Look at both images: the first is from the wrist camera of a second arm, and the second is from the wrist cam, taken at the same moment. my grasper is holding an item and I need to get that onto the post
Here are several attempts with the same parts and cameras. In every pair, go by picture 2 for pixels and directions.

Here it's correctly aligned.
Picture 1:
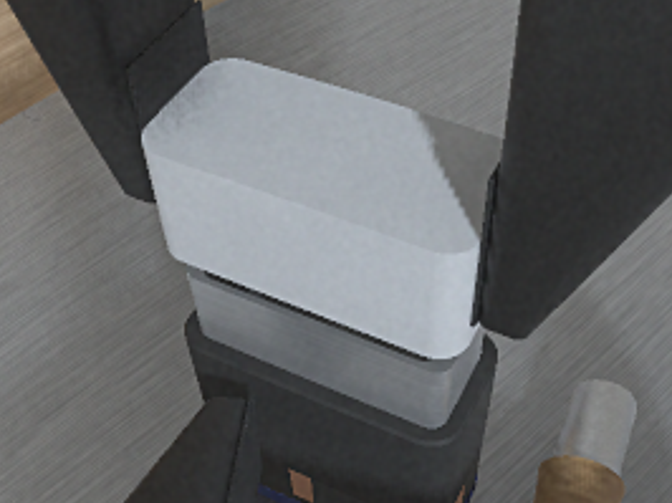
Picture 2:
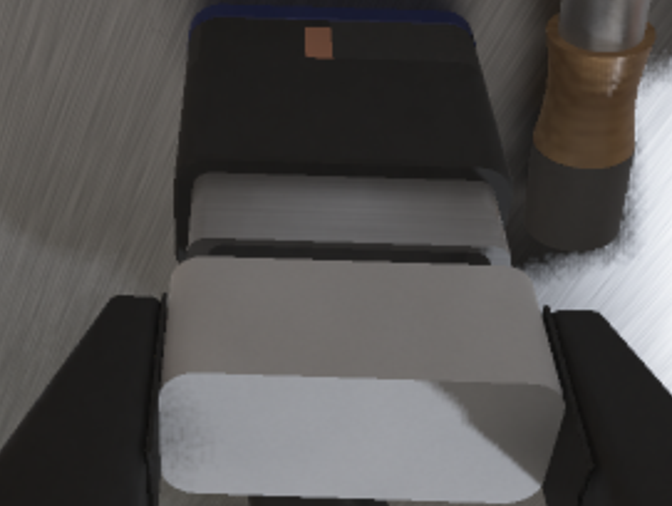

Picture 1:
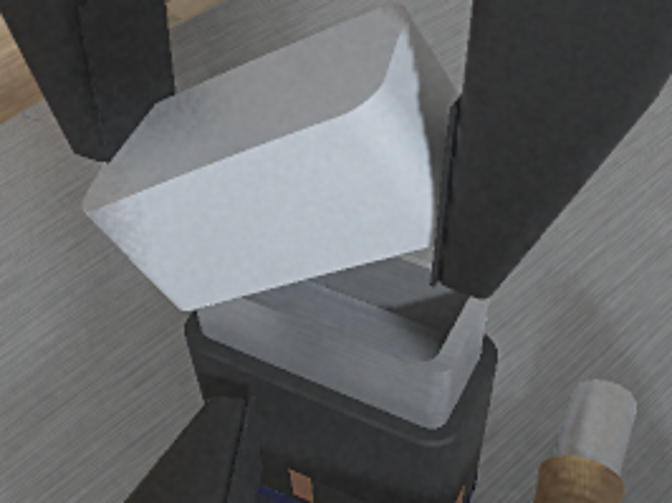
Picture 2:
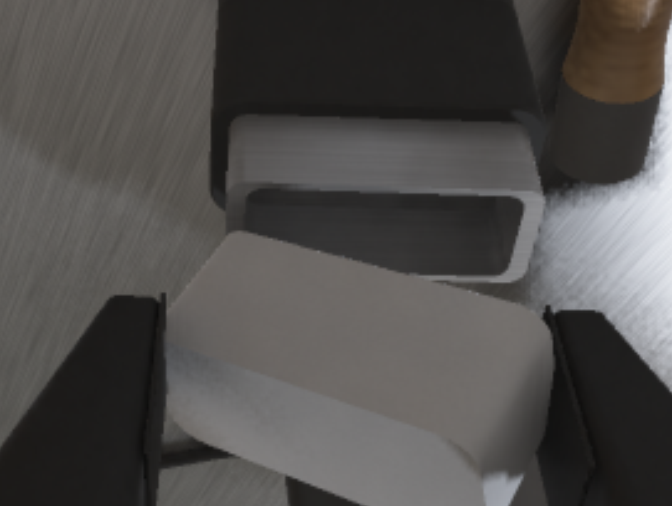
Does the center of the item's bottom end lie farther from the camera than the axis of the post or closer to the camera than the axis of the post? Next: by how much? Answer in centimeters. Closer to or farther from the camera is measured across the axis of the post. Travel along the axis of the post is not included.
farther, 0.23 cm
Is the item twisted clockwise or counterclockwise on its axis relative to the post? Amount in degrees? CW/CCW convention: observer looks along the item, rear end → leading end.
counterclockwise, 15°
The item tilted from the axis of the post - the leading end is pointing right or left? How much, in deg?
right, 31°
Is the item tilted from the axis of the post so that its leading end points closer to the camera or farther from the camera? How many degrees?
closer, 2°
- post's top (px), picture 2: (380, 234)
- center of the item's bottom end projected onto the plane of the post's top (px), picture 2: (377, 245)

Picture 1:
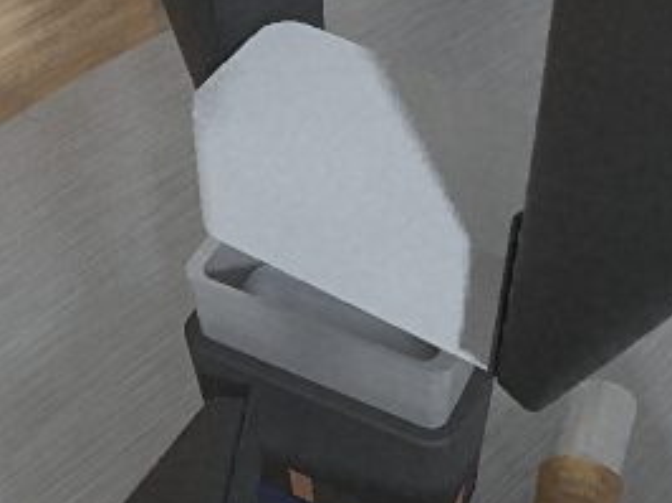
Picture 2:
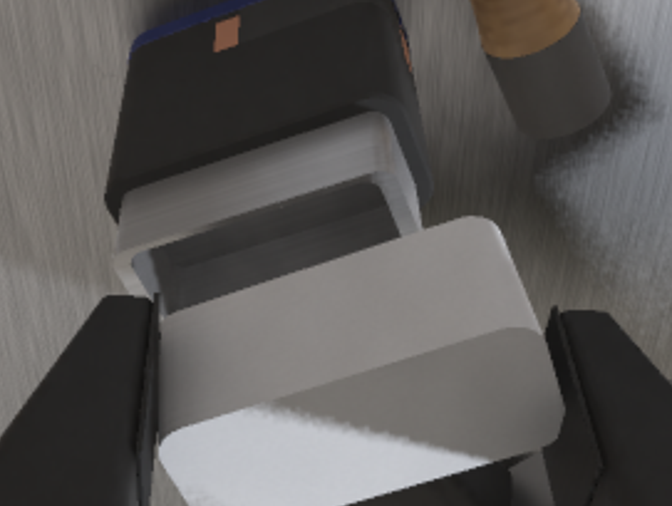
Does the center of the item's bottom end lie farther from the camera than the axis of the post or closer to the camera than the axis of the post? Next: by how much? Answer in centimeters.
closer, 0.08 cm
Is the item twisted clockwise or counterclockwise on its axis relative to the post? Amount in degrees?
clockwise, 2°
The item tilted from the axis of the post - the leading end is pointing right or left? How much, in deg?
left, 5°
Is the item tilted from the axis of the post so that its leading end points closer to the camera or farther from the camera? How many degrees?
farther, 1°
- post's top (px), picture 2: (267, 258)
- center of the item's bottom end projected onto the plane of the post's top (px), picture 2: (334, 252)

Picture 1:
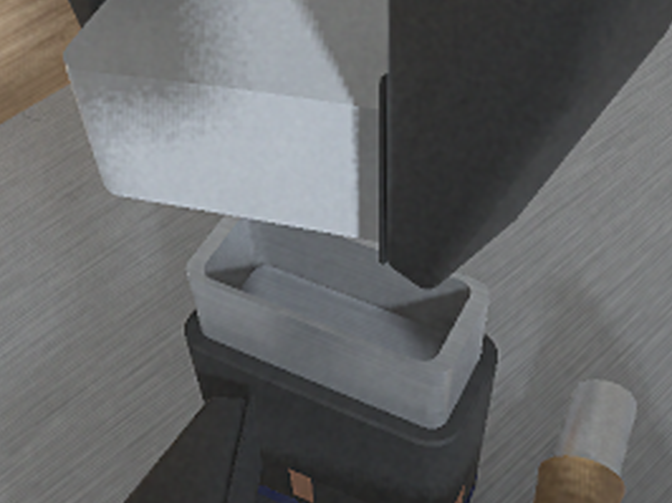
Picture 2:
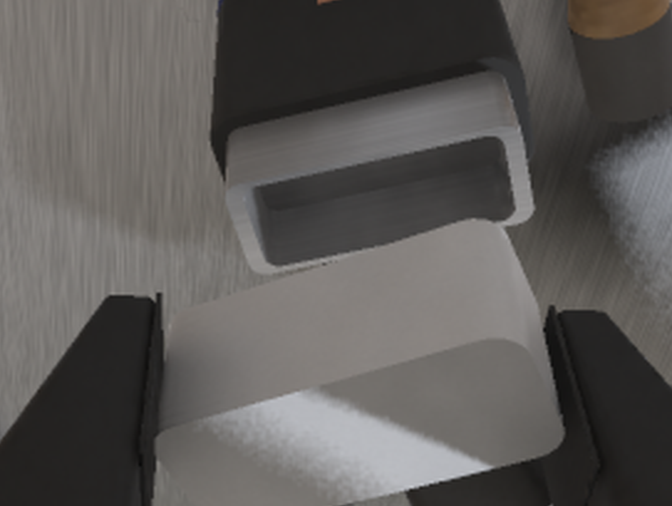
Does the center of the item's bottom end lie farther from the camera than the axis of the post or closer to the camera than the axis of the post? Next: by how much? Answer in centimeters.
farther, 0.21 cm
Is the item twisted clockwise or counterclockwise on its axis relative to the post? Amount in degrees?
counterclockwise, 10°
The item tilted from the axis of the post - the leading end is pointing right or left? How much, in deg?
right, 2°
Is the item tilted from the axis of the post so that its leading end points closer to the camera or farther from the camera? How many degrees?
closer, 1°
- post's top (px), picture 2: (379, 204)
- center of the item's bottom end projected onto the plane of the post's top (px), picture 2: (342, 218)

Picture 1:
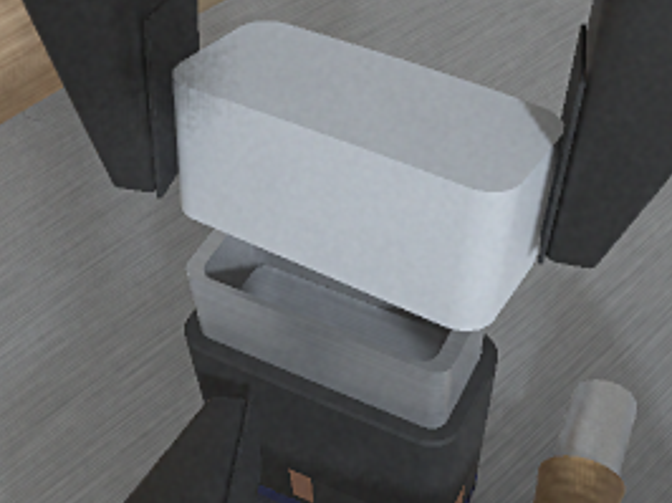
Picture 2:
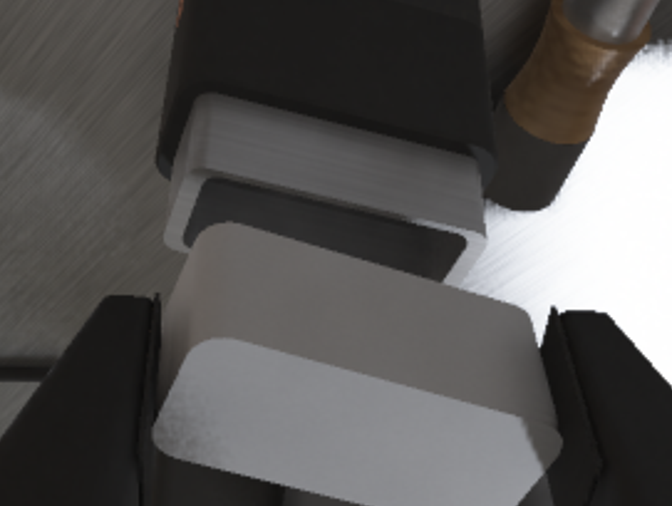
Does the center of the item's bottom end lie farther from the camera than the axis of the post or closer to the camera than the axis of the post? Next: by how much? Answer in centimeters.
farther, 0.14 cm
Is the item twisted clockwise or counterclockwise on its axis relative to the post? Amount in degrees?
clockwise, 4°
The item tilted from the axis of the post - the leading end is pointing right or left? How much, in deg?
left, 3°
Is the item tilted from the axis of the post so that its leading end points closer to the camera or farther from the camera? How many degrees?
farther, 10°
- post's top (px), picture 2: (323, 241)
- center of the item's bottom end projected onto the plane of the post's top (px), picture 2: (347, 248)

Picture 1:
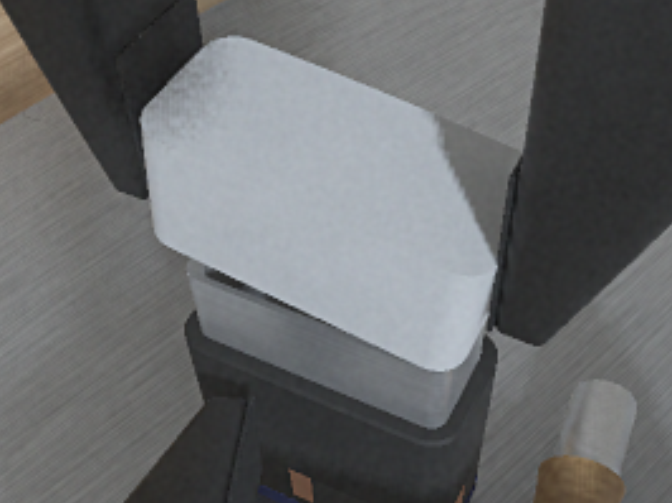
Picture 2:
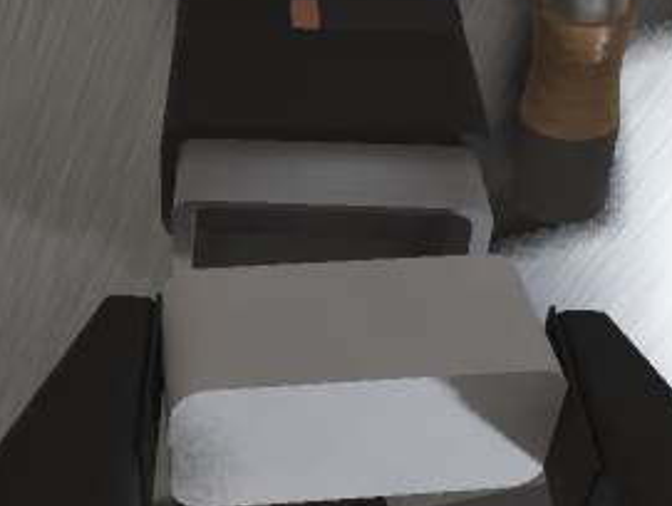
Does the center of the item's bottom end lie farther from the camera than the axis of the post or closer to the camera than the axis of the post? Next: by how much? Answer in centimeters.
farther, 0.32 cm
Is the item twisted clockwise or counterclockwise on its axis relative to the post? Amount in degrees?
0°
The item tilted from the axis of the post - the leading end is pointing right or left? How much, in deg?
left, 7°
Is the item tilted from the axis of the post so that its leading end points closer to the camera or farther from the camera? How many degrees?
closer, 2°
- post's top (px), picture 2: (329, 255)
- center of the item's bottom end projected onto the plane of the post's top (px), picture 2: (333, 271)
